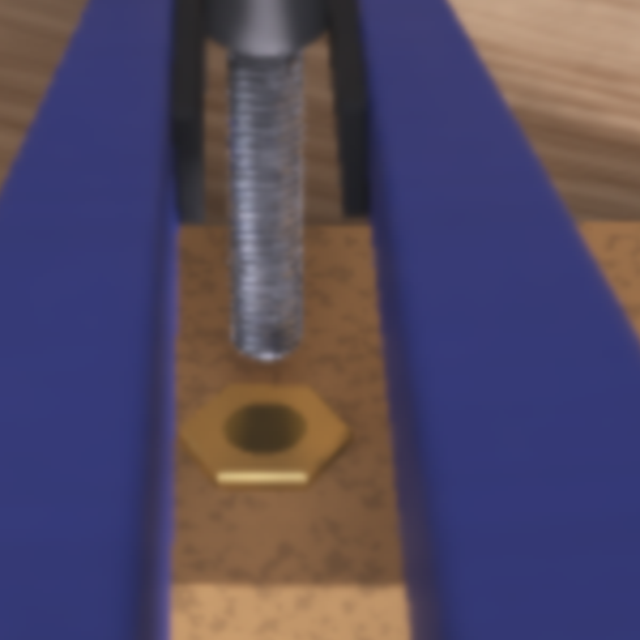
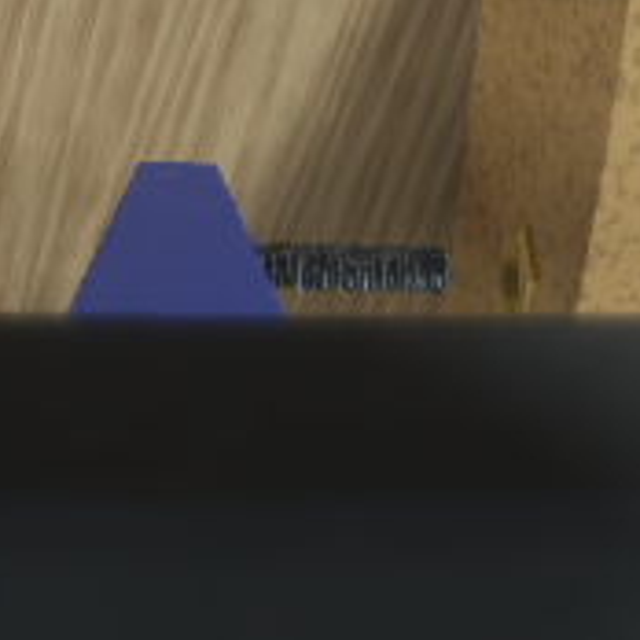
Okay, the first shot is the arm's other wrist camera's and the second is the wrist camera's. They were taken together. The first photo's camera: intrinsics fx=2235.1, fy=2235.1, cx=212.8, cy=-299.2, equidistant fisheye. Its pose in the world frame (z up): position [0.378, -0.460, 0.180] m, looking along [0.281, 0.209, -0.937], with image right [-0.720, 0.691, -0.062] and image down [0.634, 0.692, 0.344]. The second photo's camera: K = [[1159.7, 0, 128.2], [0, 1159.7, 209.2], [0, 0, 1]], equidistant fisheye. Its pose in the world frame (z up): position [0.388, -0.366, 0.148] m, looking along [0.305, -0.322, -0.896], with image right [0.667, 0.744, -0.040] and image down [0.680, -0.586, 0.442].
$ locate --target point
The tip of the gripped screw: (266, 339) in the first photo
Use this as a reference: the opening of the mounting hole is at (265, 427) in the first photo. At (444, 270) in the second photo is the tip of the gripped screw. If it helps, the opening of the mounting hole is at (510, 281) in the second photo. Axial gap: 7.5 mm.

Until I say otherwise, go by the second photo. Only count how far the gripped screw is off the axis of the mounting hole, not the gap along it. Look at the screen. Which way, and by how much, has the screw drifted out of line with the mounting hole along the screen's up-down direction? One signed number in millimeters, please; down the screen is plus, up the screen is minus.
-1.2 mm
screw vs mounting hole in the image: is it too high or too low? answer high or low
high
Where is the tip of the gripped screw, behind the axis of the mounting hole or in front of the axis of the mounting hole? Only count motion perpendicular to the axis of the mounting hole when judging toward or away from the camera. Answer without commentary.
behind
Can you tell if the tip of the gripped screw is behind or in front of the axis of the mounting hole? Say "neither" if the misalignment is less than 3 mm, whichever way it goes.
neither
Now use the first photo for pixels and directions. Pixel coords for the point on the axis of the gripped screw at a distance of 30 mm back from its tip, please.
(264, 15)
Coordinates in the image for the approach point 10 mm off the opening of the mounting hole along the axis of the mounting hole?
(261, 330)
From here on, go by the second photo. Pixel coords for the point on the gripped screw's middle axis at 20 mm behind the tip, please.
(274, 265)
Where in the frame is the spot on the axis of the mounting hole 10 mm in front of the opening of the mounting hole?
(427, 281)
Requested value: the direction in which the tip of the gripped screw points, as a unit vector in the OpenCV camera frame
[1.00, 0.03, -0.03]
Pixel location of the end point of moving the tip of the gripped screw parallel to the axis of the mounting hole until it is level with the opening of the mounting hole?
(506, 271)
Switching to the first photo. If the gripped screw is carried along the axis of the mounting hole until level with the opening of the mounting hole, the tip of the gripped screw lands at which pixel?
(268, 412)
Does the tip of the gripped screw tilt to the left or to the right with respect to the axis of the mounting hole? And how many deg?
left, 1°
